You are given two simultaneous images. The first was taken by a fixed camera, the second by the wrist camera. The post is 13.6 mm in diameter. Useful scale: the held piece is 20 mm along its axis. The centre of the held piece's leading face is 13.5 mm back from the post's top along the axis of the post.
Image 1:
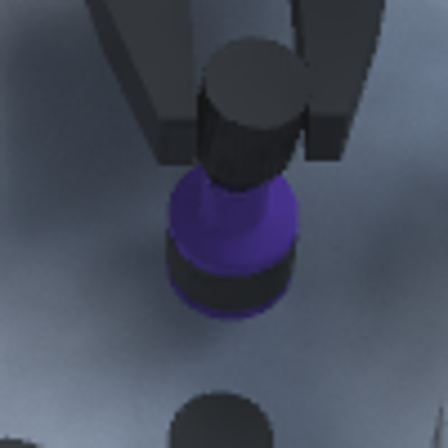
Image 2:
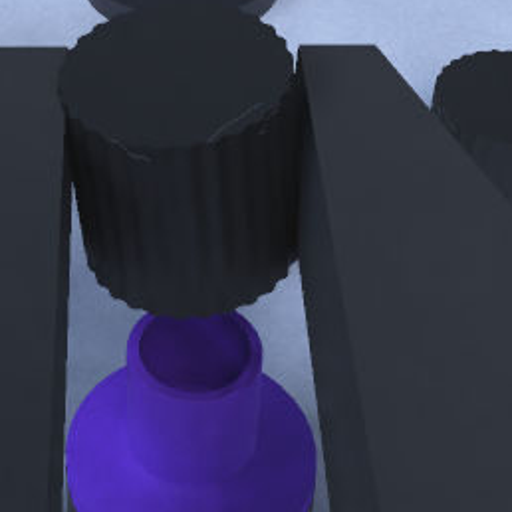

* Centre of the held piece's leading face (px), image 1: (242, 140)
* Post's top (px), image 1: (236, 169)
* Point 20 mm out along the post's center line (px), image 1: (240, 113)
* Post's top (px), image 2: (194, 348)
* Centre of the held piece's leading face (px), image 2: (192, 237)
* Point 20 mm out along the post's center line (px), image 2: (200, 203)
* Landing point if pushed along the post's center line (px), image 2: (189, 332)
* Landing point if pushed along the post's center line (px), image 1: (239, 177)
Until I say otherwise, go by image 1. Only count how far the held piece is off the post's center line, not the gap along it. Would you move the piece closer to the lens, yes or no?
No
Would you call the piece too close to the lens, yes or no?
Yes
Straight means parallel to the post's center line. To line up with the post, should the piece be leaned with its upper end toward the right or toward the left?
Its upper end should be leaned toward the left.
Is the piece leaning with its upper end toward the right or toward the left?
Its upper end is leaning toward the right.
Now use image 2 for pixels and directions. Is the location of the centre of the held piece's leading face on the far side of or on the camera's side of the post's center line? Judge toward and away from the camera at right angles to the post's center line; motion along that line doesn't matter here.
Far side
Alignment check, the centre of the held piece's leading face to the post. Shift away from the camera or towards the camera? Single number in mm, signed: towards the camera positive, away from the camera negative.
2.1
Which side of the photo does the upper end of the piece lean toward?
The left.
